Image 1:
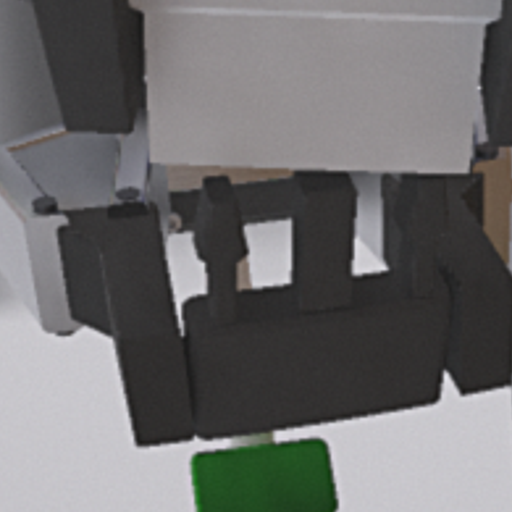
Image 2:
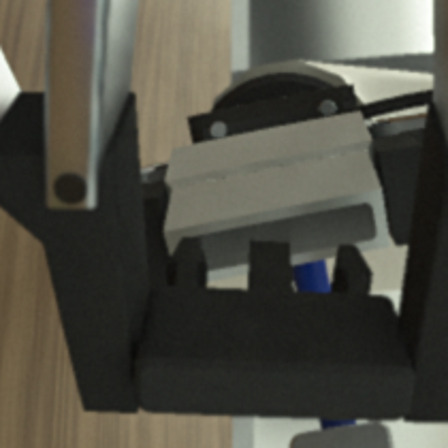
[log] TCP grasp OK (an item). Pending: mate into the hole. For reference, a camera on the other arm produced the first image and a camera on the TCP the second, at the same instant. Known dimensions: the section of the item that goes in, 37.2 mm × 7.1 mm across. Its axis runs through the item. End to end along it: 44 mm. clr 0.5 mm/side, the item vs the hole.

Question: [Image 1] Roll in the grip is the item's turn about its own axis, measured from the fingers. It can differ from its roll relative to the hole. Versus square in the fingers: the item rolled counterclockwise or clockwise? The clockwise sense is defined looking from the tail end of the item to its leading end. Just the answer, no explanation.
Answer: Clockwise
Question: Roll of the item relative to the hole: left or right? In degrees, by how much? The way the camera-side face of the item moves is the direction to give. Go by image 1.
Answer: 15° right
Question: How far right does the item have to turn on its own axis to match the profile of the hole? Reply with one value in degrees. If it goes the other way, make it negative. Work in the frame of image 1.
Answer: -15
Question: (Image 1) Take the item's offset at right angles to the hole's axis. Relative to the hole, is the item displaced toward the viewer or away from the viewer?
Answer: Toward the viewer
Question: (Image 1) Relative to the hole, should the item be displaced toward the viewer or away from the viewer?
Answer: Away from the viewer
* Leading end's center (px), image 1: [325, 177]
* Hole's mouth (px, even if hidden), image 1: [310, 145]
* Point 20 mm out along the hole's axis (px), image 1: [306, 262]
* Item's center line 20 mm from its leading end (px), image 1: [320, 290]
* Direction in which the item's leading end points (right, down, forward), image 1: [0.03, -0.91, -0.41]
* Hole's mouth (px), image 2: [278, 238]
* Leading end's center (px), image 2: [268, 257]
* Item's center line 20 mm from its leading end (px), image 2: [271, 310]
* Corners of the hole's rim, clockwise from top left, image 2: [177, 239], [371, 201], [378, 238], [187, 275]
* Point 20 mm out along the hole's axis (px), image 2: [281, 288]
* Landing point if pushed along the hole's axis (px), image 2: [267, 246]
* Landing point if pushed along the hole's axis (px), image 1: [326, 151]
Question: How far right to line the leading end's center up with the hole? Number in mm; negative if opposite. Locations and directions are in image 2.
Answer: 2
